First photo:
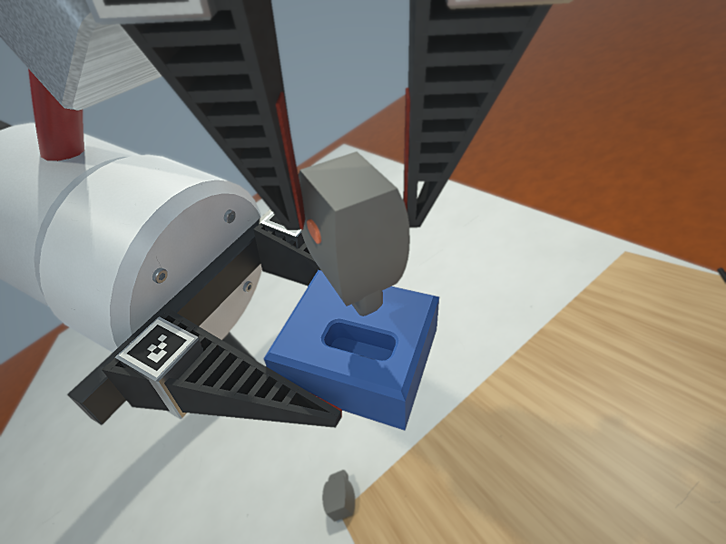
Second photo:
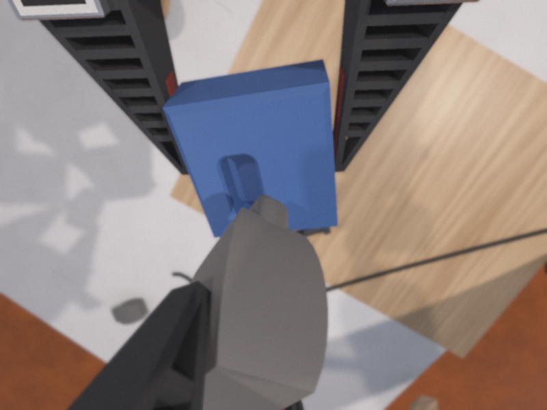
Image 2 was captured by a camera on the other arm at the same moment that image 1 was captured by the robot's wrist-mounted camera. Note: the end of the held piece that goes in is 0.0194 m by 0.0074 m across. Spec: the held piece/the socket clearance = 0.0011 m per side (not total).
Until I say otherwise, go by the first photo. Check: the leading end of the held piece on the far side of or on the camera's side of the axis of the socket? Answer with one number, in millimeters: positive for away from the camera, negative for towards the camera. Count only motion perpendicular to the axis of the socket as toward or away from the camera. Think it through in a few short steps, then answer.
The first photo: tip at x=357, y=294, socket at x=359, y=339
The second photo: tip at x=256, y=220, socket at x=244, y=190
Let g be the gap along the axis, d the offset away from the first photo's camera, and s the offset to the right in the first photo
s ≈ 0.9 mm
In the first photo it looks 12.6 mm out along the axis: 0.59 g + 0.8 d = 12.6
In the second photo it looks 6.5 mm out along the axis: 0.61 g - 0.58 d + 0.54 s = 6.5
Solving: g = 14.6 mm, d = 5.0 mm
Answer: 5.0
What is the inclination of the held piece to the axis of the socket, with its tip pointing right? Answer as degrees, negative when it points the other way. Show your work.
Tip at x=357, y=294
30 mm back along its center line: x=349, y=210
If it were straight, that would be at x=347, y=209
The difference has a component of 2.6 px right
At about 4.22 px/mm, that's 2.6 / 4.22 = 0.6 mm
Its rear end leans asin(0.6 / 30) = 1° that way, so its tip points left
Answer: -1
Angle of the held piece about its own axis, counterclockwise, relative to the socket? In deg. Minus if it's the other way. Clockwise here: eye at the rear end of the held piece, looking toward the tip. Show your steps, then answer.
Across its tip, its midline runs from x=347, y=298 to x=366, y=290
Matched to the socket, that would run from x=353, y=302 to x=360, y=286
So it's rolled about 41° clockwise
Answer: -41
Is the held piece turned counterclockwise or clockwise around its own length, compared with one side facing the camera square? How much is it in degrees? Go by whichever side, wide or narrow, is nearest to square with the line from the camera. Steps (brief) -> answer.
Across its tip, its midline runs from x=347, y=298 to x=366, y=290
Square to the camera, that would run from x=346, y=295 to x=367, y=293
So it's rolled about 25° counterclockwise
Answer: 25 degrees counterclockwise
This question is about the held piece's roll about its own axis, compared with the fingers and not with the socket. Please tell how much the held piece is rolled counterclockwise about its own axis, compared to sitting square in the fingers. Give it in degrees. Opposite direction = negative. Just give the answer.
30
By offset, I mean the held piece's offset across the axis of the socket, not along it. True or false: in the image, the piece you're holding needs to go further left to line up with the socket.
True
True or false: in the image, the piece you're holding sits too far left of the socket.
False
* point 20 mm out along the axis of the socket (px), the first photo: x=353, y=294
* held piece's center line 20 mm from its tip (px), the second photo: x=248, y=292
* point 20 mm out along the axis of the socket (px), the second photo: x=234, y=242
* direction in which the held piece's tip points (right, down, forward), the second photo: [0.03, -0.65, 0.76]
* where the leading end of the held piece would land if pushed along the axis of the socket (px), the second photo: x=260, y=184
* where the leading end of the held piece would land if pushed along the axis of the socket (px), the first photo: x=360, y=325
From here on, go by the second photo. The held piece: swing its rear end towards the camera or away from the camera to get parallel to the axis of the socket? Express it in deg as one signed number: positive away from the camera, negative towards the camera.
-1
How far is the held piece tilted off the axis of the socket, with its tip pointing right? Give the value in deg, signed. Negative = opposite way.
0
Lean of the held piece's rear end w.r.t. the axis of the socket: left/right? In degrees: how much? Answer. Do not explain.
0 degrees
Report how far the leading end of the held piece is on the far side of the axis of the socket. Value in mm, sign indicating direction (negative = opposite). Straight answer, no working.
-2.8
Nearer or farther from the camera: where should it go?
farther
